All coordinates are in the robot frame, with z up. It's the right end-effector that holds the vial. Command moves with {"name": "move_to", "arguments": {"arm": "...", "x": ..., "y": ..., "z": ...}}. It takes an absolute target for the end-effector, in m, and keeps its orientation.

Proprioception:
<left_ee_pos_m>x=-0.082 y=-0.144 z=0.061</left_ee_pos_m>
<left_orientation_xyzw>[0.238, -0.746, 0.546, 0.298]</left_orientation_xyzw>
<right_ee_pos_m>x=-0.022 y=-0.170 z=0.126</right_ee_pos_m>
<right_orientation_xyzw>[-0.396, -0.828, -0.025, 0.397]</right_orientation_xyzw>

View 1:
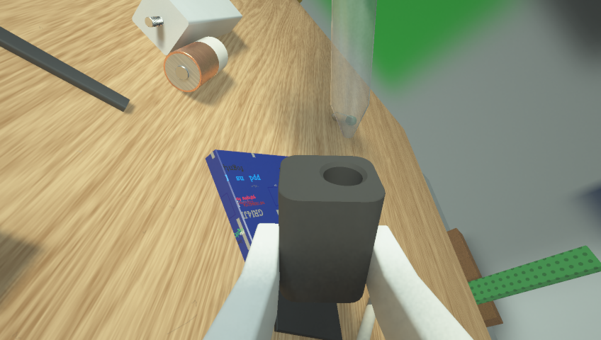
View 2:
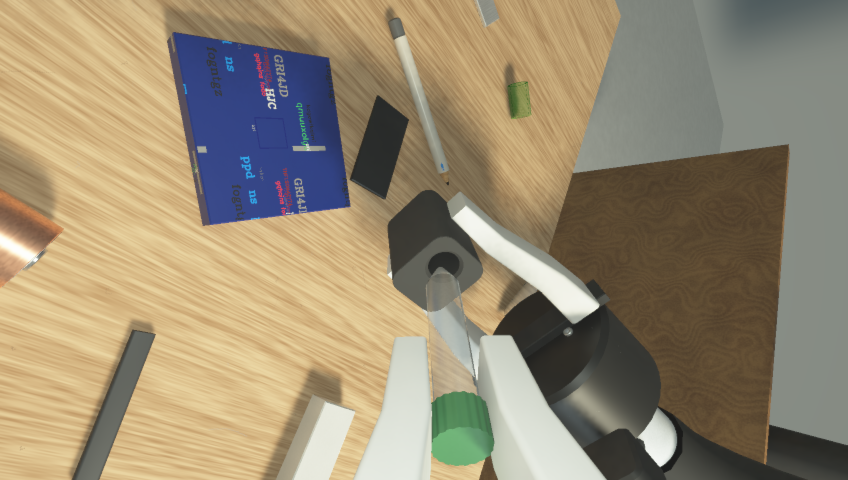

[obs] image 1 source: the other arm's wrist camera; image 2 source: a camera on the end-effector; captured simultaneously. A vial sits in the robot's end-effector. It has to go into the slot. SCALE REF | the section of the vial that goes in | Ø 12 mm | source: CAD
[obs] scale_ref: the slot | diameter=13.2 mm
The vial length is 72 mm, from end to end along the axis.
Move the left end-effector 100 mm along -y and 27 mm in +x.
{"name": "move_to", "arguments": {"arm": "left", "x": -0.055, "y": -0.244, "z": 0.061}}
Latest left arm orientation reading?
[0.238, -0.746, 0.546, 0.298]
